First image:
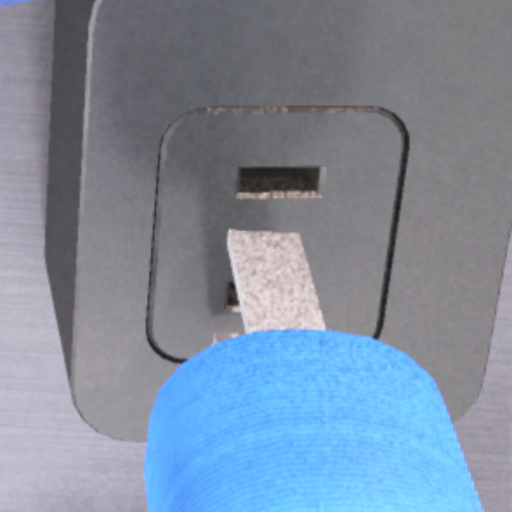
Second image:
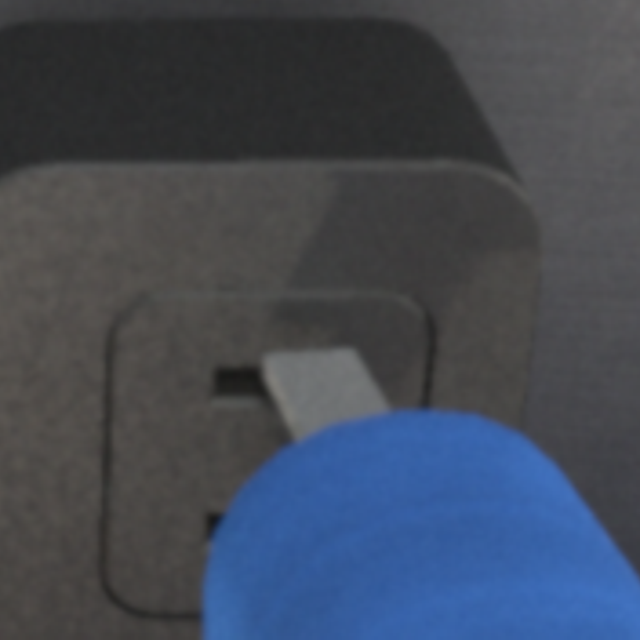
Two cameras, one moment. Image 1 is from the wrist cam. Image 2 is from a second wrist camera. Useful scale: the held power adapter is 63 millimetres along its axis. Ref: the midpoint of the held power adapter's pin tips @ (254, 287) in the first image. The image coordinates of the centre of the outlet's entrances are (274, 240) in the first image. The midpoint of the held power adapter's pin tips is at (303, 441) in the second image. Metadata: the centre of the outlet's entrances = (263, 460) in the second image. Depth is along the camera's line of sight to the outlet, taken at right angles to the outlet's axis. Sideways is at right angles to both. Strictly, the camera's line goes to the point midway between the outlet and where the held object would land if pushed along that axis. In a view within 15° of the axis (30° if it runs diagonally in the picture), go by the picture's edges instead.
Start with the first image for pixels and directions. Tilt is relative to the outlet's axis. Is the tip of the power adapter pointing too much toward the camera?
Yes
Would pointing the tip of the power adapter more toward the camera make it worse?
Yes
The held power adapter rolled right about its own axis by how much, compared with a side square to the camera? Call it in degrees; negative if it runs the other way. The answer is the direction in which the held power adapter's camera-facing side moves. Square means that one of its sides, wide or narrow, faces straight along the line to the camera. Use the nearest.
16
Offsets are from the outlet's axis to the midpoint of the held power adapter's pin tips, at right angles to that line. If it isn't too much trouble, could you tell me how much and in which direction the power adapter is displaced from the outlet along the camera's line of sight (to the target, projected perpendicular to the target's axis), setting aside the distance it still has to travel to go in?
2.3 mm away from the camera
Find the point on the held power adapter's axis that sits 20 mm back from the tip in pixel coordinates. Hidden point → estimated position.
(294, 467)
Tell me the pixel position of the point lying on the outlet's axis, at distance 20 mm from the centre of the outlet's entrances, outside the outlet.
(343, 389)
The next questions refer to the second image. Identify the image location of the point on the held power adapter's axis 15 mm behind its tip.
(374, 577)
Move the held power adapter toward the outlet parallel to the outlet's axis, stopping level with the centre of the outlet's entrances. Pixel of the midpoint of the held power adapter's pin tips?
(297, 418)
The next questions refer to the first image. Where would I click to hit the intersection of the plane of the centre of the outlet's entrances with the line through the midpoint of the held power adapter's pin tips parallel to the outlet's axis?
(247, 271)
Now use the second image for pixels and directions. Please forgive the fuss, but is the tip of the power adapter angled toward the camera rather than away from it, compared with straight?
No
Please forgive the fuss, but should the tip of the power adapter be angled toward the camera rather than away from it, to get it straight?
Yes
